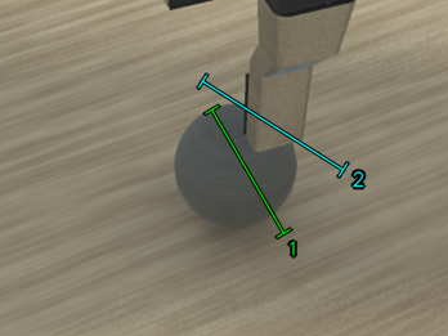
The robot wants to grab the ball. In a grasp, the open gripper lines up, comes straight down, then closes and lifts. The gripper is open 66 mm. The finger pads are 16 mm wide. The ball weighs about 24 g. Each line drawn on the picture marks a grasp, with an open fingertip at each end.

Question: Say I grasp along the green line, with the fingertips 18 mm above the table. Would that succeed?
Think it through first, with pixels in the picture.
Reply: Open fingertips: (211, 109) and (283, 233)
Way in: clear.
The fingers overlap it by 25 mm from their tips.
Width at the pads: 41 mm
Once gripped, the pads press on it head-on.
Weight: about 24 g
Center of mass: (235, 165), 4 mm horizontally from the middle of where it's gripped
The pads can hold that.
Answer: Yes.
